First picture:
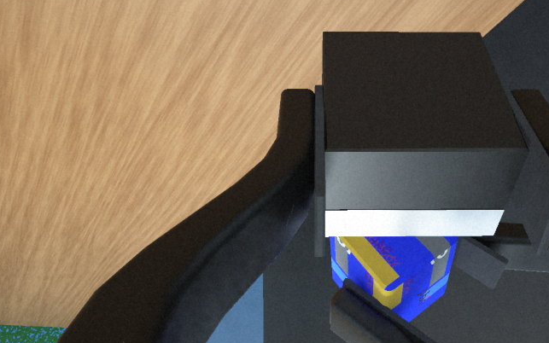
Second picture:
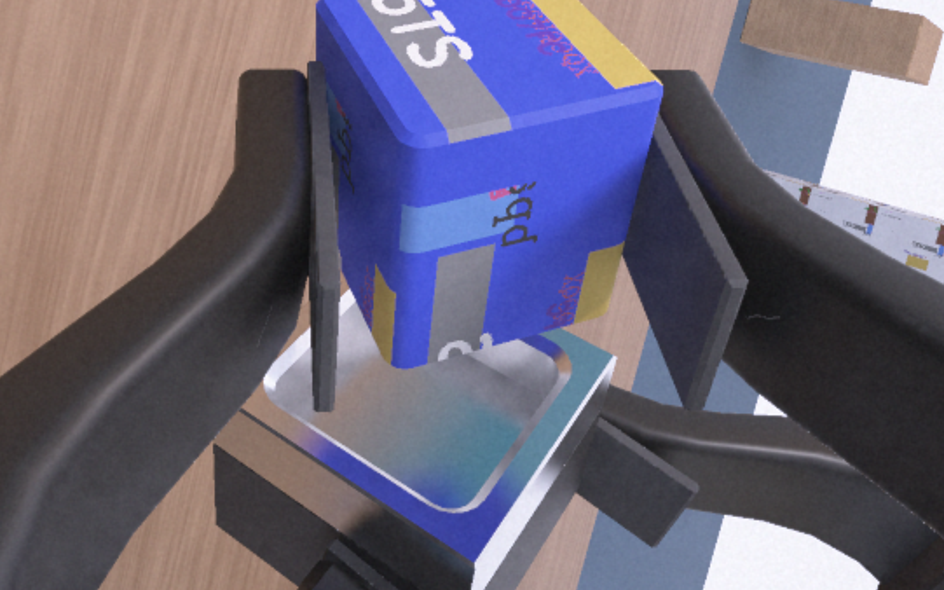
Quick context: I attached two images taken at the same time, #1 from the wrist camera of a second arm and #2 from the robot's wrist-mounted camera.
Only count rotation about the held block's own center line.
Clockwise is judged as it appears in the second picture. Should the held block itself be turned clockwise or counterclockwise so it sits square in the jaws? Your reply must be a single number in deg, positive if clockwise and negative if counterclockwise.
17
